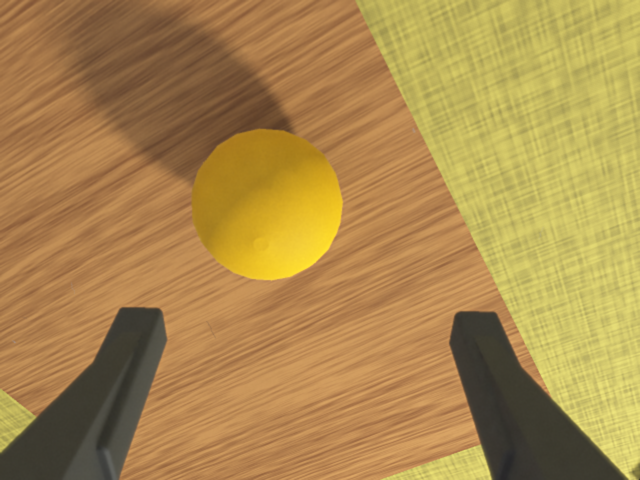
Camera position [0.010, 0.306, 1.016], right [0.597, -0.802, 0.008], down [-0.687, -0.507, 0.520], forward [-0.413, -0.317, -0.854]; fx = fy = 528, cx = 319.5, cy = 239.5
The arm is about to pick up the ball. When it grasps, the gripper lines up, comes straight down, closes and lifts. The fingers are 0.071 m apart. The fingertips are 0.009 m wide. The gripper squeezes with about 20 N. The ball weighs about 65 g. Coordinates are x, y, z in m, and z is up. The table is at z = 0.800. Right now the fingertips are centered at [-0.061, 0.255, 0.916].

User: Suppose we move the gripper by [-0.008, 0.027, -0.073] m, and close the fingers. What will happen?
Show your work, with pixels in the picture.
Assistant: Open fingertips: [137, 168] and [336, 172]
Their height above the table: 0.042 m
Way in: clear.
The fingers overlap it by 0.012 m from their tips.
They meet a corner or a slope.
That's too steep for friction to hold.
Answer: It slips out as the fingers close.

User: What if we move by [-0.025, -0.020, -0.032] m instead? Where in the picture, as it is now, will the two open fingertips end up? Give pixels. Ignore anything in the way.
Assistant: [205, 335] and [418, 338]

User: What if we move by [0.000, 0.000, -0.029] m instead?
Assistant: [189, 260] and [429, 263]

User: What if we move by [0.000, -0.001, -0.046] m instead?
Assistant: [202, 233] and [422, 236]
